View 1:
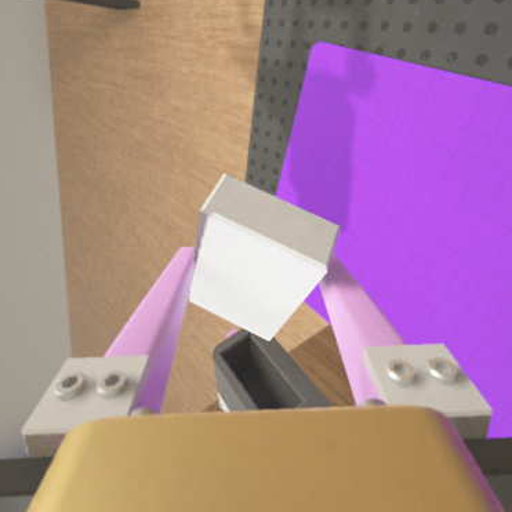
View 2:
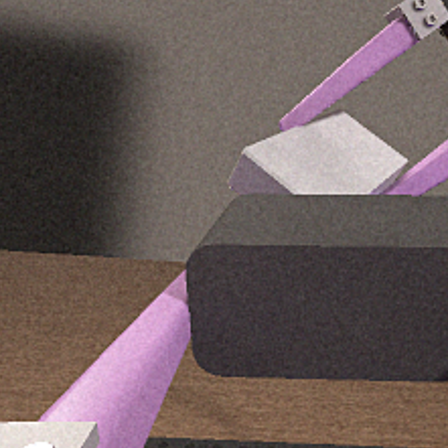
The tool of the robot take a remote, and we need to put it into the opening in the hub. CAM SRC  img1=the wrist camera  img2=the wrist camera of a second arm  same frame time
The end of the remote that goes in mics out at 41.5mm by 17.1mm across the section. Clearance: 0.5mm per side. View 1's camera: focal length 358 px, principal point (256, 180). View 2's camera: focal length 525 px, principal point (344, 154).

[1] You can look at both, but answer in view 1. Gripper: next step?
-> Swing the remote's back end 10° to the left and 20° away from the viewer, pivoting on its tip. Turn it 32° clockwise, as seen from its back end. Move the remote 10 mm to the right and 16 mm toward the viewer. Then slide it straight in.
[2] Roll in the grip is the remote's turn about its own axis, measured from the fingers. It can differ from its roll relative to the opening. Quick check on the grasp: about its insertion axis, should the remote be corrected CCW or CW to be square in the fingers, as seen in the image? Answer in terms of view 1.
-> CCW
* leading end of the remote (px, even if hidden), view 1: (236, 305)
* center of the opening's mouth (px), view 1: (260, 375)
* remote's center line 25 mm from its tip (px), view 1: (244, 285)
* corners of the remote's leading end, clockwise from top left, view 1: (207, 274), (278, 309), (267, 338), (192, 300)
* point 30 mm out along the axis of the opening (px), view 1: (259, 340)
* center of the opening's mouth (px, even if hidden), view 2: (322, 242)
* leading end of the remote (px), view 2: (276, 202)
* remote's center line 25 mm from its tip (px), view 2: (310, 181)
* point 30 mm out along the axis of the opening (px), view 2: (330, 206)
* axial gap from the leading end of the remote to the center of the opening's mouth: 34 mm
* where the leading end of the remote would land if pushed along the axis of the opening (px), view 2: (255, 243)
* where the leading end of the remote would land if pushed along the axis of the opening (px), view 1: (239, 346)
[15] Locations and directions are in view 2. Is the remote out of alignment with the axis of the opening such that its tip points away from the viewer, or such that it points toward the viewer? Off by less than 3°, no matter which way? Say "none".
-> away
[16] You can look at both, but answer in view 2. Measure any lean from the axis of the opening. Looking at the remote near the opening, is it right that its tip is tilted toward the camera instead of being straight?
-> No
